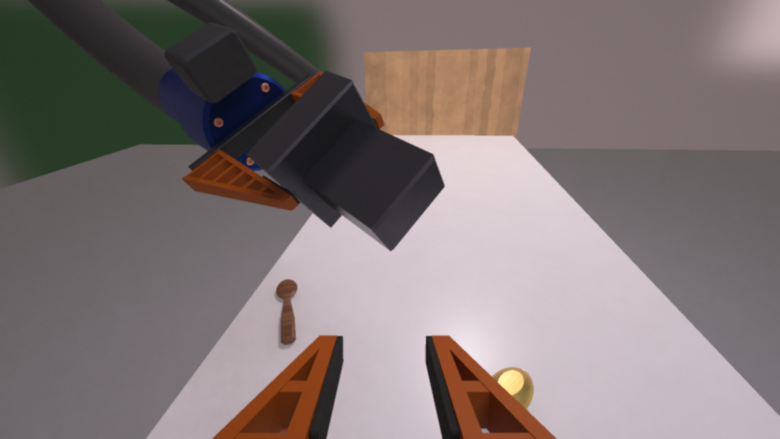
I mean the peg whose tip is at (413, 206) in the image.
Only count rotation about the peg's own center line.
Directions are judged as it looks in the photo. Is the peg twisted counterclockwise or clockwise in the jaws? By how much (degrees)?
10° counterclockwise

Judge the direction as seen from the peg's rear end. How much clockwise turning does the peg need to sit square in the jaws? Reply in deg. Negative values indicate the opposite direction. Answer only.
-10

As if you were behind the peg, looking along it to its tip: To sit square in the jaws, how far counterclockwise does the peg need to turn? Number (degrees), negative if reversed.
10
